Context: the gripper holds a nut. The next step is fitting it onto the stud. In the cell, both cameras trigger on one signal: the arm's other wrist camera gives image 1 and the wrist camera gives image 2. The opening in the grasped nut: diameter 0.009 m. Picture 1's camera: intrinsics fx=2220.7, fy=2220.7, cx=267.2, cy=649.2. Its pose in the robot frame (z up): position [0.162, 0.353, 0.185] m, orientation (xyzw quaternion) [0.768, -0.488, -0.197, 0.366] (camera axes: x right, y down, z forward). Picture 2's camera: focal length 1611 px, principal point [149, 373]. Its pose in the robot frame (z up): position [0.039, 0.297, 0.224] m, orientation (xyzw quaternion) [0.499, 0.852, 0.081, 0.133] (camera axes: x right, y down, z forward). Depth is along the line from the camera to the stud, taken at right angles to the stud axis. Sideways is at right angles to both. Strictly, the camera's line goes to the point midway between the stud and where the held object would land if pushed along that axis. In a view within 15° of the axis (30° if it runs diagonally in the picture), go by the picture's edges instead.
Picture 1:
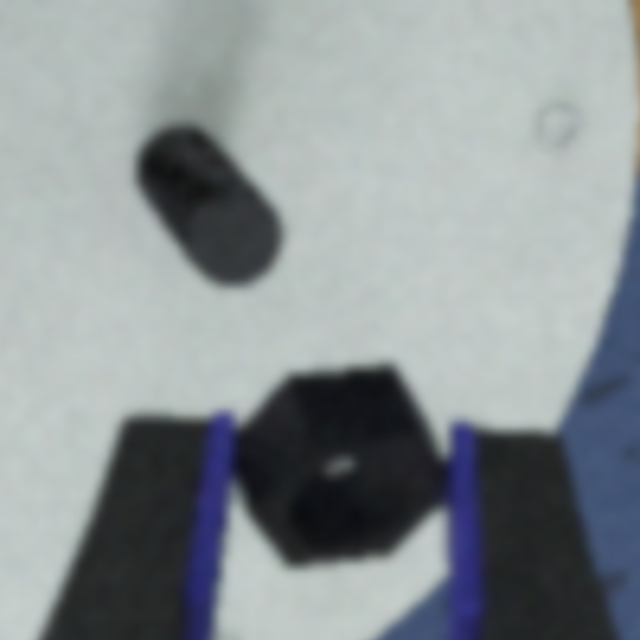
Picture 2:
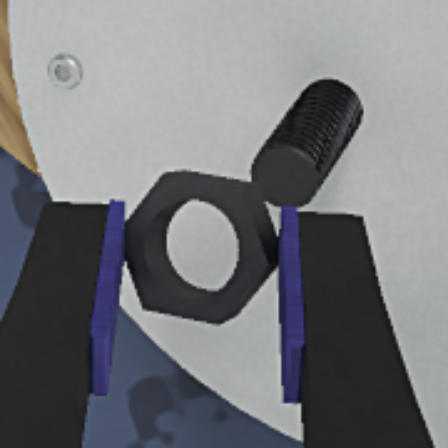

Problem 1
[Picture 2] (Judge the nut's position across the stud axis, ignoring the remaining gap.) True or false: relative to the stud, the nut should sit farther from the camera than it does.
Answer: True

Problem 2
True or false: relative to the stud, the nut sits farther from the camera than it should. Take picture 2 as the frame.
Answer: False

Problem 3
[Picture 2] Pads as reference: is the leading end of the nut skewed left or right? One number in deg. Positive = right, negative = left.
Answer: 16.3

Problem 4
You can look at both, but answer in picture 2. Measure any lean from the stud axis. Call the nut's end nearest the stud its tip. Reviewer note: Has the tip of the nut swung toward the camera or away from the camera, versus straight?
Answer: The tip has swung 21.7° away from the camera.

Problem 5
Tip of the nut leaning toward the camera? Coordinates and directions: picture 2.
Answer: No

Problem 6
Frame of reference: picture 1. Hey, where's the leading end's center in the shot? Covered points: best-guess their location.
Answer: [327, 429]

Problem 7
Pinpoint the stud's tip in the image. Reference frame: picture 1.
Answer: [237, 242]

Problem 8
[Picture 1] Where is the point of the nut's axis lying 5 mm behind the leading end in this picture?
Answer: [345, 484]

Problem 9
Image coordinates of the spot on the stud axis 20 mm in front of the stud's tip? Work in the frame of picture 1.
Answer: [313, 338]

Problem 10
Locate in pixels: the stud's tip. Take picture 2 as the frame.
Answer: [283, 178]

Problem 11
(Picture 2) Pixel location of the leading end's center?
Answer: [211, 242]

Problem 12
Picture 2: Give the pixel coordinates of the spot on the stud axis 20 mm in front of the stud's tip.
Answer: [222, 267]

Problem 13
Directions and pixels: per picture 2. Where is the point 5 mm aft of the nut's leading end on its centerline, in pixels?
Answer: [196, 247]

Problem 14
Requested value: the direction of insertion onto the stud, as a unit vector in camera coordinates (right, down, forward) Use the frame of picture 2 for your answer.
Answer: [0.36, -0.53, 0.76]

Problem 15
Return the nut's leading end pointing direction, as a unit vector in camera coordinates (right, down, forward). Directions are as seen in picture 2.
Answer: [0.31, -0.16, 0.94]

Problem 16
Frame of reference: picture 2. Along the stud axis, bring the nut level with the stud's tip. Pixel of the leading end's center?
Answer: [287, 136]

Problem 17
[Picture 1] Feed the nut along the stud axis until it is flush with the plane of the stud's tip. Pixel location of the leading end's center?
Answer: [235, 304]
